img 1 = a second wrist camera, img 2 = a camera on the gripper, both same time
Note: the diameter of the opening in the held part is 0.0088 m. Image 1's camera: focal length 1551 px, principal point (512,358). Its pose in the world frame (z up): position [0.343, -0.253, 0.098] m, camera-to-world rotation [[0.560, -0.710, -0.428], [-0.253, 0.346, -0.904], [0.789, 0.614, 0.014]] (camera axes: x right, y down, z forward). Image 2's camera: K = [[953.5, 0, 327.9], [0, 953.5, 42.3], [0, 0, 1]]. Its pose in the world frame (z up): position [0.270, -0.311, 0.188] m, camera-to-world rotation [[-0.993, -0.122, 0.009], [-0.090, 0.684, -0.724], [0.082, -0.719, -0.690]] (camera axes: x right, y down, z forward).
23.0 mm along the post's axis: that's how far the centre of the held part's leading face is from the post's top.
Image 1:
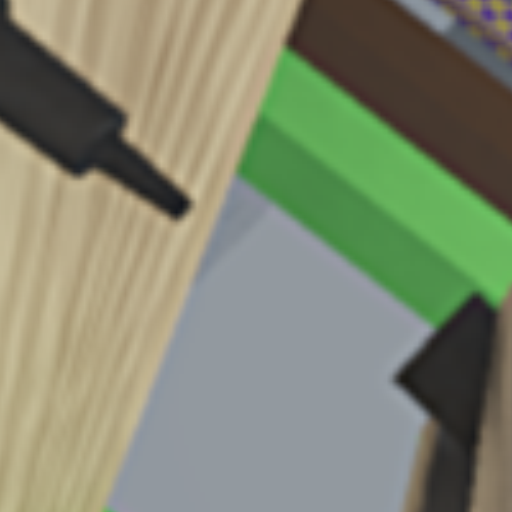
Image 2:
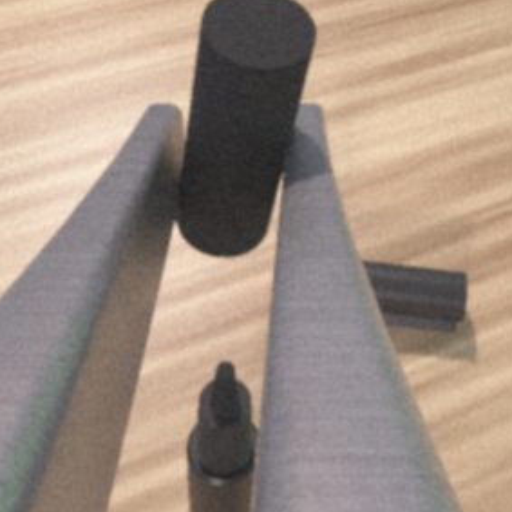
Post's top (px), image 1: (186,212)
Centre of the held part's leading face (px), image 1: (432,334)
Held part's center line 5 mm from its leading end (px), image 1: (472,371)
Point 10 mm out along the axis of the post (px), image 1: (277,283)
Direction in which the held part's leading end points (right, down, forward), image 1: [-0.73, -0.68, -0.07]
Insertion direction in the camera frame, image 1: [-0.79, -0.61, -0.01]
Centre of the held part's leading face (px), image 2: (222,218)
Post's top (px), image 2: (225,369)
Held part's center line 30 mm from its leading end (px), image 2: (256,41)
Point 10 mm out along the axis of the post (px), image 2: (226,330)
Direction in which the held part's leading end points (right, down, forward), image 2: [-0.19, 0.71, 0.68]
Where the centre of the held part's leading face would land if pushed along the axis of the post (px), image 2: (221,318)
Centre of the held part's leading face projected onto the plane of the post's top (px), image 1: (230,177)
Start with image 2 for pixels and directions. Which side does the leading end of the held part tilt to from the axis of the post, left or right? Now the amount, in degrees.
Left, 6 degrees
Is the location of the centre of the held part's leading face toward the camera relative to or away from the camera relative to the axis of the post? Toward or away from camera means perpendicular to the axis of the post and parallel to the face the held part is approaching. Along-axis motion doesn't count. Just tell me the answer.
Away
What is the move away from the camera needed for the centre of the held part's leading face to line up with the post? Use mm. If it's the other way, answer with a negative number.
-7.4
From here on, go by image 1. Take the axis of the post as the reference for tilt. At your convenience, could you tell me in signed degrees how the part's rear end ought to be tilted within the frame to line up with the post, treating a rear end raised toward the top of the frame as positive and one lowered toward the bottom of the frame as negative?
+5°
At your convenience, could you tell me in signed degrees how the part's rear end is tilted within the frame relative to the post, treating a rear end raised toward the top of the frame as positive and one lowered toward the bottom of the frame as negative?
-5°
